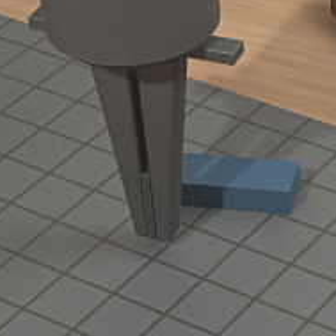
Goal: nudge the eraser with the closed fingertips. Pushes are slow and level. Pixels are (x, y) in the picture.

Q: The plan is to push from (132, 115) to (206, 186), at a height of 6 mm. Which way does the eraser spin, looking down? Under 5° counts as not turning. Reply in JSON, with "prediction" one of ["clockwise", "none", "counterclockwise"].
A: {"prediction": "counterclockwise"}
